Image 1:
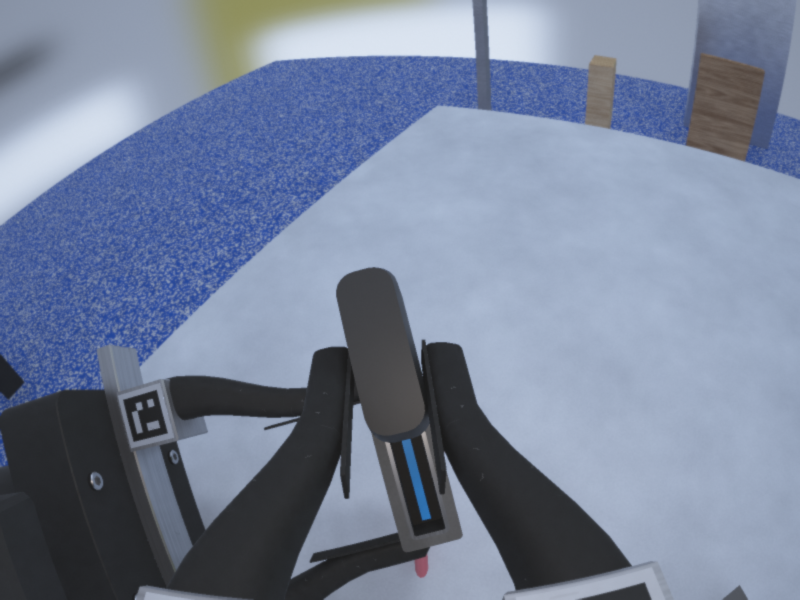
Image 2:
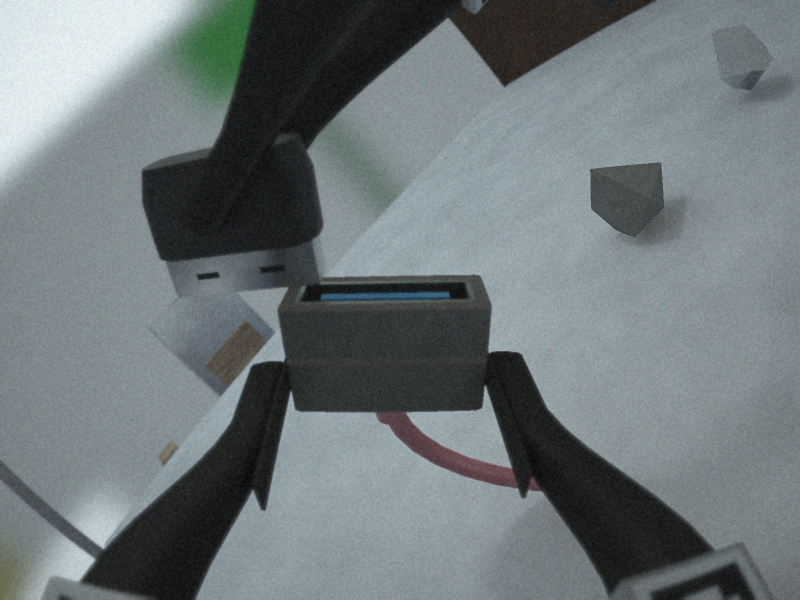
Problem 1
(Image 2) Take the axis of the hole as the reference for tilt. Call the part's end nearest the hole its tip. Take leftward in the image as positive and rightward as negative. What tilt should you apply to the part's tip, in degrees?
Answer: 5°

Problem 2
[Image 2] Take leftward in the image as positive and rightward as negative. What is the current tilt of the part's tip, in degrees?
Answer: -5°

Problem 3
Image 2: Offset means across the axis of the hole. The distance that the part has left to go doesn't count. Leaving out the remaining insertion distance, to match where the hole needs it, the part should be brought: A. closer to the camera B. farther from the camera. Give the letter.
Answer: A

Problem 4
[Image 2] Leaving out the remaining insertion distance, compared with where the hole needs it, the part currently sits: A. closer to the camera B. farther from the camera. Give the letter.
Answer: B

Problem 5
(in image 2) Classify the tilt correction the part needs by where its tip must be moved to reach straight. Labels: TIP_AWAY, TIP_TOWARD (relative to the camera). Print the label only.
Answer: TIP_TOWARD

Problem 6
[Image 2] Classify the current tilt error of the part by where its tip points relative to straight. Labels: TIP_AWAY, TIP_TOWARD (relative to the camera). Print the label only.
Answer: TIP_AWAY

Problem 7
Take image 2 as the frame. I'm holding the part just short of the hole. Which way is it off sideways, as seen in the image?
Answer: Left.

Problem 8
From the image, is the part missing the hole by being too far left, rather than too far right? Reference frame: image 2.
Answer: Yes

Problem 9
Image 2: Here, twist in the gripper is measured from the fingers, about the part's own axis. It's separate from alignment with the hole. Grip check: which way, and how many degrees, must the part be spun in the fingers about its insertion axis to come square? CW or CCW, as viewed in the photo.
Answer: CW 11°
